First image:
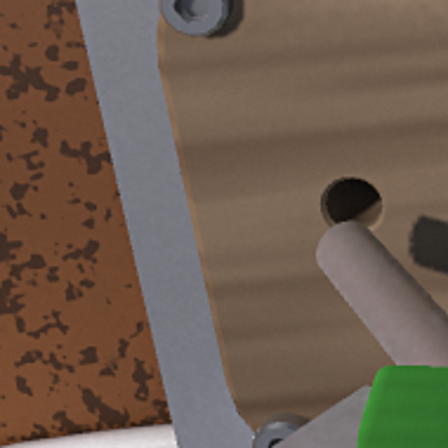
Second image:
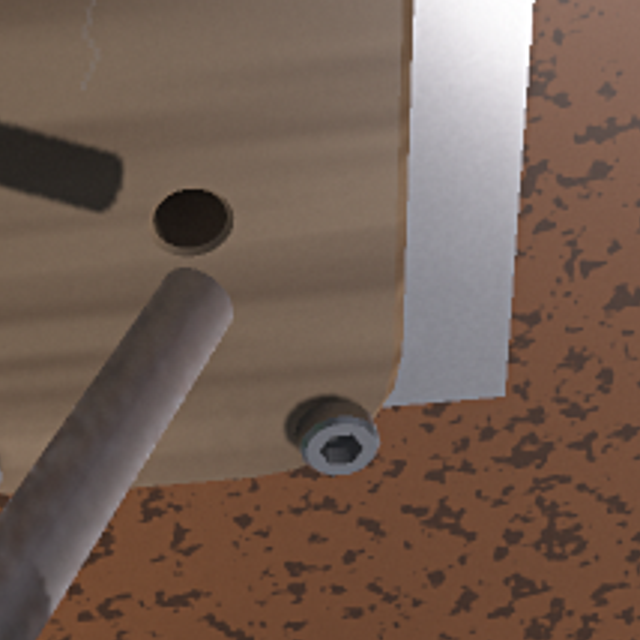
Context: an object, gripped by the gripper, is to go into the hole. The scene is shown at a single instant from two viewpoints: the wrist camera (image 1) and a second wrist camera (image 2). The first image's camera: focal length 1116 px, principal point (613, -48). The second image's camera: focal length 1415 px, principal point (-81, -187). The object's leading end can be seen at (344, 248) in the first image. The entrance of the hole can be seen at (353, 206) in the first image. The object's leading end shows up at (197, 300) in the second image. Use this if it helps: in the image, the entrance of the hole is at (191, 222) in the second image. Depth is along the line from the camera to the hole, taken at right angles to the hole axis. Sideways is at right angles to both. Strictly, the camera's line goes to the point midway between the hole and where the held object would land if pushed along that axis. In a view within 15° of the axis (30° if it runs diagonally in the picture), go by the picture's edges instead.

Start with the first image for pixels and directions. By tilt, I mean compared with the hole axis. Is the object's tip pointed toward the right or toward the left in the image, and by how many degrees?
Toward the left, 30°
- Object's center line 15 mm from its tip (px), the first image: (414, 329)
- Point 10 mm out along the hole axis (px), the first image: (327, 260)
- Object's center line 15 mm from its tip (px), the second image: (98, 451)
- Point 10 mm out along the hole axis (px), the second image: (218, 322)
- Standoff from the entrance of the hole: 8 mm
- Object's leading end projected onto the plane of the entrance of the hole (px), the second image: (177, 222)
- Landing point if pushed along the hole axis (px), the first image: (363, 206)
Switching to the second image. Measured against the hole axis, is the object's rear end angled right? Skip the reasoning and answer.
No
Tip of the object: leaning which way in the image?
Right
